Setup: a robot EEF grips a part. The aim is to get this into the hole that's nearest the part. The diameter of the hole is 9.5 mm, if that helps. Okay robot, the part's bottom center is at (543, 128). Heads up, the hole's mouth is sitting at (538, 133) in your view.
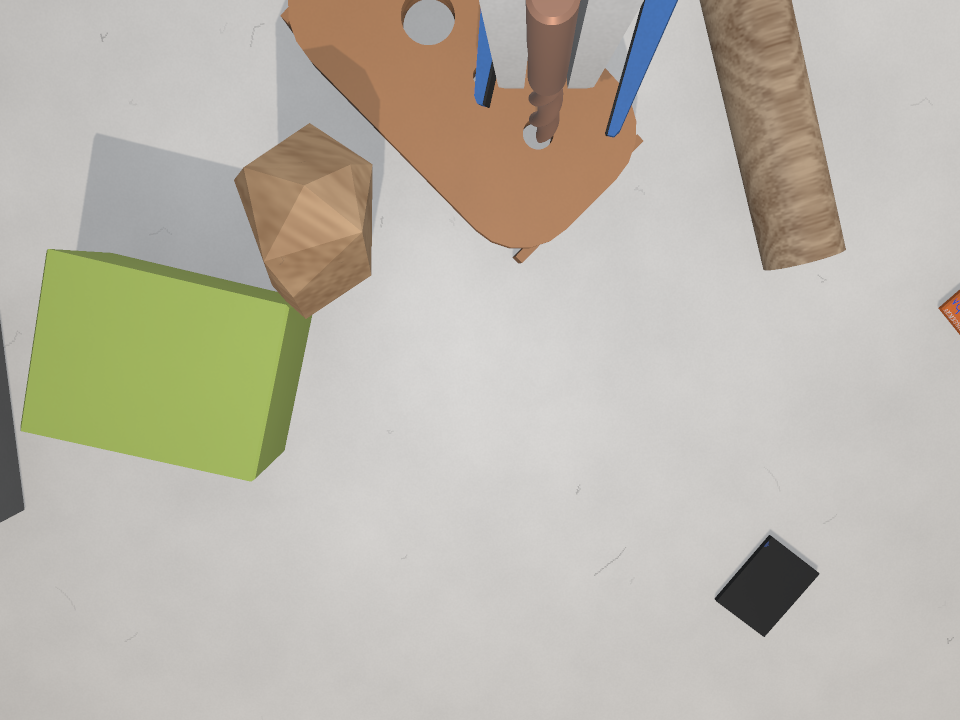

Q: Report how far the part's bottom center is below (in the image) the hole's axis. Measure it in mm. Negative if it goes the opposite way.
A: 0
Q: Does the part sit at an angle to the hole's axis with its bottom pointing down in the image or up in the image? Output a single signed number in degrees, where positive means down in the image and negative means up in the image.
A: 0
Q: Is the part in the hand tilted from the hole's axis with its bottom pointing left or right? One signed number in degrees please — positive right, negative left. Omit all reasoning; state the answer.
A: 6
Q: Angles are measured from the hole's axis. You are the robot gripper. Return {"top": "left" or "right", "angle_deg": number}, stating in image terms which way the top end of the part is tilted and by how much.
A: {"top": "left", "angle_deg": 6}
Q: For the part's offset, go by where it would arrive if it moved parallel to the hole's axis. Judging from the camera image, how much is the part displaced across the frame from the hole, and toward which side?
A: 1 mm toward the right
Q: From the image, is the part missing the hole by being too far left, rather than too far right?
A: No
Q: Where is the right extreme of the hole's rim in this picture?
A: (553, 133)
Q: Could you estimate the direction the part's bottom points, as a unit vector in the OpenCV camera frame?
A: [0.08, -0.14, 0.99]
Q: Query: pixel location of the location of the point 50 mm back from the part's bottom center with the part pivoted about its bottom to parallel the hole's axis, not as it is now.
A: (571, 75)
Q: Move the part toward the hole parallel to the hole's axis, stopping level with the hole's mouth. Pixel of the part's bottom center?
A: (540, 134)
